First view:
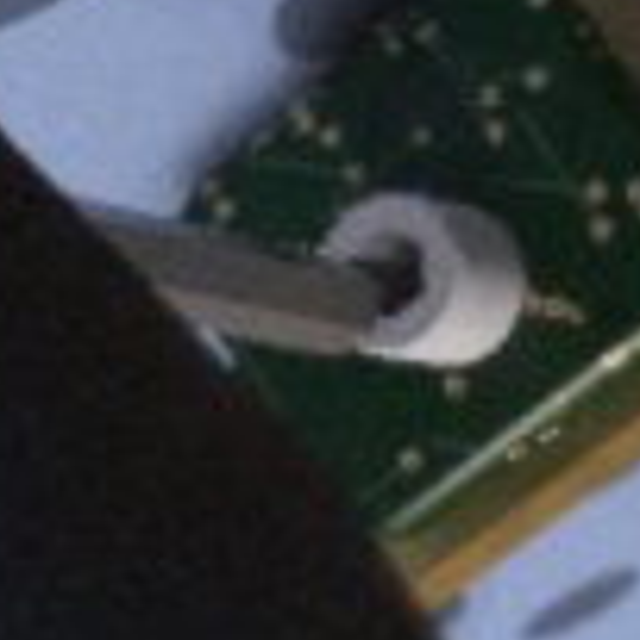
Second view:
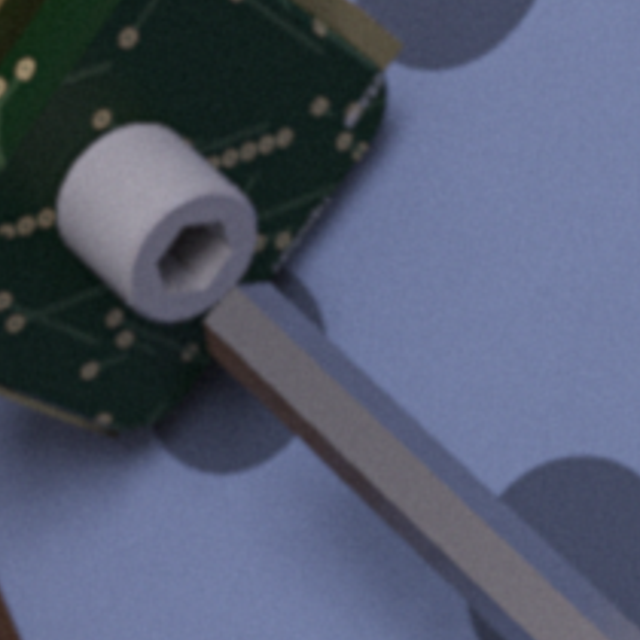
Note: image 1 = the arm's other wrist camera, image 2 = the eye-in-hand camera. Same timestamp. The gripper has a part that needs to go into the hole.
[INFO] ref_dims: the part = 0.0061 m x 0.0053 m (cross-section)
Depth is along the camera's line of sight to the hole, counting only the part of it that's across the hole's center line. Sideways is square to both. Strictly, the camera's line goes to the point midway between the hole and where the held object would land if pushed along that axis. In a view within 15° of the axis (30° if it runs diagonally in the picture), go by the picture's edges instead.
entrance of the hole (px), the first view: [386, 272]
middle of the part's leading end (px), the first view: [344, 308]
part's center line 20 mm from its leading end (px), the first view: [156, 267]
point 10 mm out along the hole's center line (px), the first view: [303, 258]
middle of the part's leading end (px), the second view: [236, 314]
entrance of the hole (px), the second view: [194, 257]
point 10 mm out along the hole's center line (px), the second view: [280, 338]
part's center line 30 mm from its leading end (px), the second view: [530, 595]
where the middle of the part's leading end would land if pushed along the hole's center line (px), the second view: [157, 240]
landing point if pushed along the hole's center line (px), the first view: [418, 320]

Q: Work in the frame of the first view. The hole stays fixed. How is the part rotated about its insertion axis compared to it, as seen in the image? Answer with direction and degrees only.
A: clockwise 7 degrees

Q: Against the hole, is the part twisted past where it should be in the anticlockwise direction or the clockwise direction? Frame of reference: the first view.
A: clockwise

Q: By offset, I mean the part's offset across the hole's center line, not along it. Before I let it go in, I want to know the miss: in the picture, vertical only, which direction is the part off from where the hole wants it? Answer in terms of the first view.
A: Down

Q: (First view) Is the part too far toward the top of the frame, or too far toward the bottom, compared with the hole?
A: Too far toward the bottom

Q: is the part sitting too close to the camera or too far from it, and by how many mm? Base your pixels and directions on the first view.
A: too close to the camera, 3.0 mm

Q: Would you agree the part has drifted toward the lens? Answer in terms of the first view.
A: Yes

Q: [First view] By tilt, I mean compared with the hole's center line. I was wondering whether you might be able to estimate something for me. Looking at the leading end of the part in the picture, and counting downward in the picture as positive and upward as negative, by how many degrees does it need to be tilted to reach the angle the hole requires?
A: -2°

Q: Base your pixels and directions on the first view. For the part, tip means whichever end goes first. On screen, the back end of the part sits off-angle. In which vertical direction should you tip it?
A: Down
